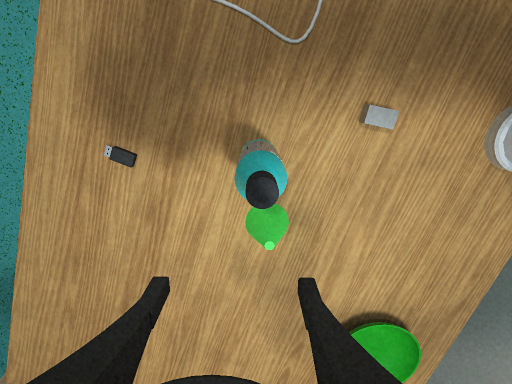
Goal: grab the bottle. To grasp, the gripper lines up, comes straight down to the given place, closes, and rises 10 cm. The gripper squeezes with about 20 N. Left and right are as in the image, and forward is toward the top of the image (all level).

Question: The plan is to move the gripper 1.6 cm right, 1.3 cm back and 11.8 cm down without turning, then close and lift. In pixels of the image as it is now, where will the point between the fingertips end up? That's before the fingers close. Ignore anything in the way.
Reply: (260, 220)

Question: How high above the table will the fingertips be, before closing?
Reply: 13.1 cm

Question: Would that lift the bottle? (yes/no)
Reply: no
